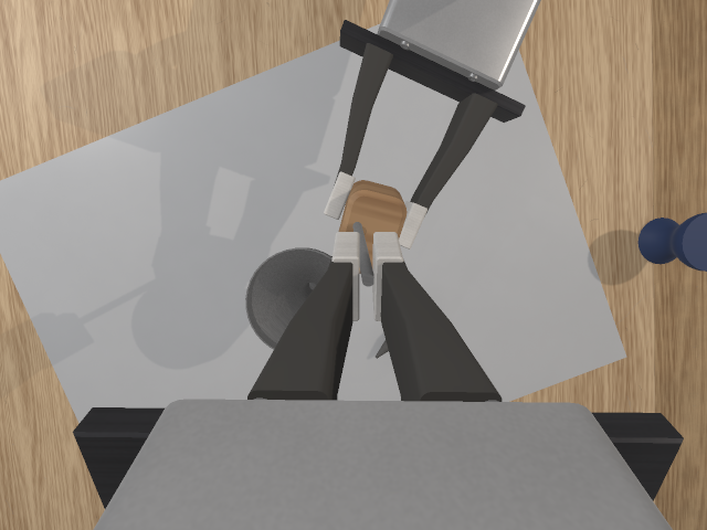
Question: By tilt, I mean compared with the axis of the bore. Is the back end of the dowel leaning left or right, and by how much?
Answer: Right, 3°
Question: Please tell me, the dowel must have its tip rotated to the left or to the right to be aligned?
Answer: To the right.
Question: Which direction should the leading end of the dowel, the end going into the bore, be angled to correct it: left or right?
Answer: right
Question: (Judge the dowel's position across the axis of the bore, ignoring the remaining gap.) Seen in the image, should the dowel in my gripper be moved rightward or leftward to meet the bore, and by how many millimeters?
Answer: Rightward, 1.9 mm
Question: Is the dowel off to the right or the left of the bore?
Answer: It's off to the left.
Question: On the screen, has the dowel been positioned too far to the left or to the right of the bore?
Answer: It has been positioned too far to the left.
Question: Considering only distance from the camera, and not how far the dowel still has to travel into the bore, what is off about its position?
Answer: It is too close to the camera
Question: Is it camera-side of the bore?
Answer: Yes.
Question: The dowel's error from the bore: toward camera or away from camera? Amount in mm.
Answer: Toward camera, 3.1 mm.
